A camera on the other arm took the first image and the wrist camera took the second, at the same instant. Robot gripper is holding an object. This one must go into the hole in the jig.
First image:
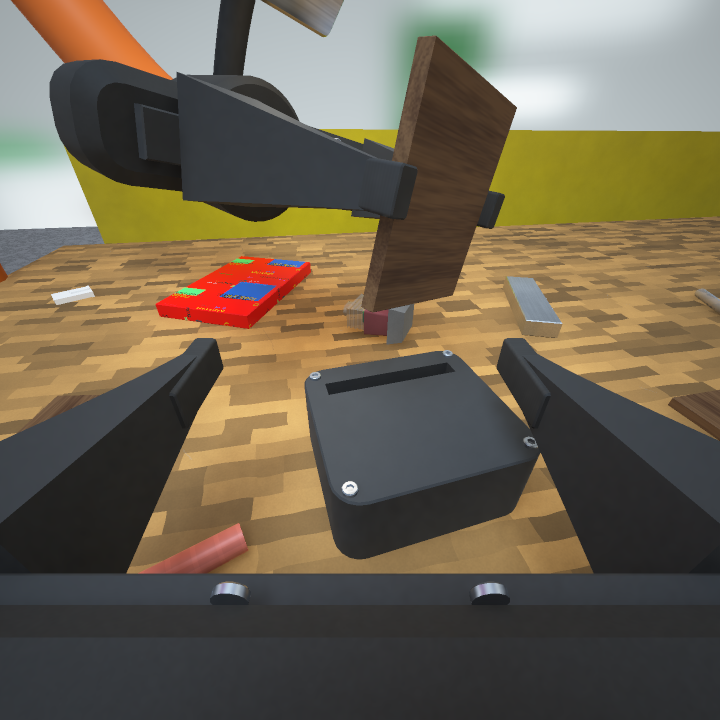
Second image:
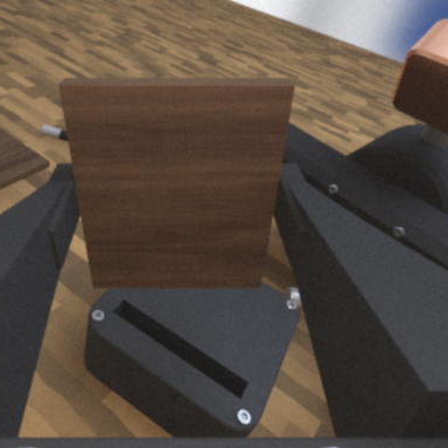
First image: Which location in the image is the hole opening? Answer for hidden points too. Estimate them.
(392, 377)

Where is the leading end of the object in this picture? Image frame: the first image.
(413, 300)

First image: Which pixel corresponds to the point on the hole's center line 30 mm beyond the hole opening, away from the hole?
(396, 315)

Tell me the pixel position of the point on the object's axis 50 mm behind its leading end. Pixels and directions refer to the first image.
(455, 152)

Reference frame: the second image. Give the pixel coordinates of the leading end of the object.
(176, 282)

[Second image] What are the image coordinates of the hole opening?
(178, 345)

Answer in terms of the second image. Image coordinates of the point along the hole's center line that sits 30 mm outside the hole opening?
(195, 298)

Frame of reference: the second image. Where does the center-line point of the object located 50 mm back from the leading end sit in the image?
(176, 150)

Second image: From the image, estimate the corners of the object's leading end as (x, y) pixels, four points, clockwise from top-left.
(95, 276), (258, 276), (260, 288), (92, 288)

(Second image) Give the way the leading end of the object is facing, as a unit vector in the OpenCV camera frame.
[0.00, 0.84, 0.55]

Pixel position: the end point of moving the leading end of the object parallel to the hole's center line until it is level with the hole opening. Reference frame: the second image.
(159, 338)

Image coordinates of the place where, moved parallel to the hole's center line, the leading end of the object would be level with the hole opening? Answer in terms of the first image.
(406, 372)

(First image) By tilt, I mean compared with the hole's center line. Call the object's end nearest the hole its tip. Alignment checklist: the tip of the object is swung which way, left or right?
left

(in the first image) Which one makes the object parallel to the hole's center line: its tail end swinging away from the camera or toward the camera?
Toward

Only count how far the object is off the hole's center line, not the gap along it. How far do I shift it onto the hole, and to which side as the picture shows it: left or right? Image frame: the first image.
5.9 mm to the left

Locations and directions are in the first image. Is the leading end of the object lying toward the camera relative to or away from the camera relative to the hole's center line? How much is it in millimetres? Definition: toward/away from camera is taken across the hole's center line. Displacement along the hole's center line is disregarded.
Away, 5.0 mm

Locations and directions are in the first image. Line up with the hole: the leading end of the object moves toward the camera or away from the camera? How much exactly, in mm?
Toward, 5.0 mm

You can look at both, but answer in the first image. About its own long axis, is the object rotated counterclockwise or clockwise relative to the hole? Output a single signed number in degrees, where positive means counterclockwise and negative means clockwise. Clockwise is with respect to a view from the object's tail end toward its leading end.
30

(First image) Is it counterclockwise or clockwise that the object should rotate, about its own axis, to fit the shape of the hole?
Clockwise
